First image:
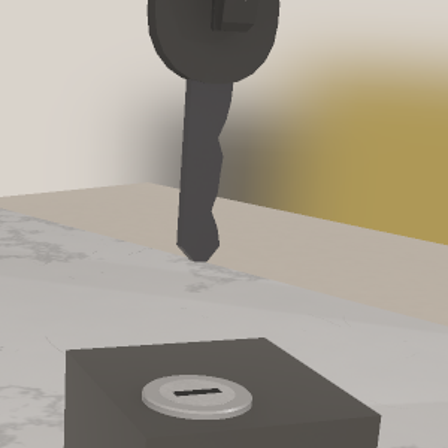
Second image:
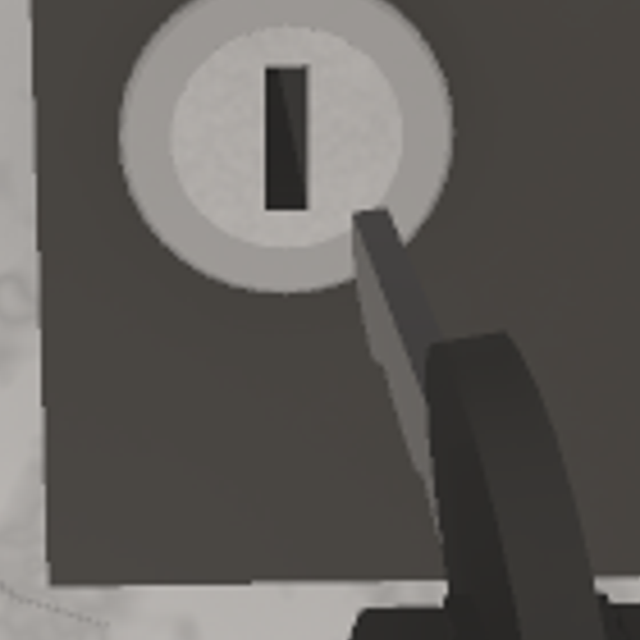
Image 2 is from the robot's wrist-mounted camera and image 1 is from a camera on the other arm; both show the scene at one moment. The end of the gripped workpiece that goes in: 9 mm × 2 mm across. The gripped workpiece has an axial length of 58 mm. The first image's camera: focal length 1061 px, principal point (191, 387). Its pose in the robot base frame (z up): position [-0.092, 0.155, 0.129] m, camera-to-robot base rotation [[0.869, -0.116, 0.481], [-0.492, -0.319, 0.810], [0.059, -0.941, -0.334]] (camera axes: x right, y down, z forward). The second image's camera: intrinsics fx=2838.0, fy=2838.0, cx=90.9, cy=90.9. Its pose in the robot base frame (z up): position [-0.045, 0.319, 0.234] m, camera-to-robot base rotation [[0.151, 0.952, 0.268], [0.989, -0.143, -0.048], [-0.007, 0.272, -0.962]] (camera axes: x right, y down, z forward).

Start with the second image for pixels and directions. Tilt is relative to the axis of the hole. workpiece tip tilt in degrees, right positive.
-2
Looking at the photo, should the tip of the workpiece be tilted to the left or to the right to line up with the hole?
To the right.
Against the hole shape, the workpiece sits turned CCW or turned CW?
CCW
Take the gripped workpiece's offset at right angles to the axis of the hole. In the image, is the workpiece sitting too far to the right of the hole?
Yes
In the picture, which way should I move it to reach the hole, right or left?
left
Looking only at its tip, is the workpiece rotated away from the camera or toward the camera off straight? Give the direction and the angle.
Toward the camera, 2°
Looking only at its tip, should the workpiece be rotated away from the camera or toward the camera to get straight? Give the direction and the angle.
Away from the camera, 2°
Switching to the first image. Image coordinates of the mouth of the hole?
(197, 392)
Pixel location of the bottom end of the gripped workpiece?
(198, 260)
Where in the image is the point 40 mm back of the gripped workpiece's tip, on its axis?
(212, 40)
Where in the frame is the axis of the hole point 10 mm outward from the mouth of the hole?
(200, 343)
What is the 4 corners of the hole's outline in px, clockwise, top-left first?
(171, 391), (217, 388), (222, 392), (176, 396)
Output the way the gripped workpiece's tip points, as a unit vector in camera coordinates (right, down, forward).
[-0.06, 0.96, 0.28]
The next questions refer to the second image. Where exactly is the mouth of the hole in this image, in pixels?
(286, 138)
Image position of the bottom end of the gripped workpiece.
(372, 266)
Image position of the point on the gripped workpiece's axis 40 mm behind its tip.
(501, 598)
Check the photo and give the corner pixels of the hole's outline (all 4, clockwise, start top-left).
(265, 65), (308, 64), (308, 209), (265, 210)
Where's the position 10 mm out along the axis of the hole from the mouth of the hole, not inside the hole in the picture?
(296, 185)
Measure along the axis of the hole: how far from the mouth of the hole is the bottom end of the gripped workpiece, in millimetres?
25.5 mm
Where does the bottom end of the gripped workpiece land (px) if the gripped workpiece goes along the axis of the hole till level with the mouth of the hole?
(337, 135)
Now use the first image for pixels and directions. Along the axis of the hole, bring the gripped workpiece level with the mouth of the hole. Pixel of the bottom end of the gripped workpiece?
(190, 386)
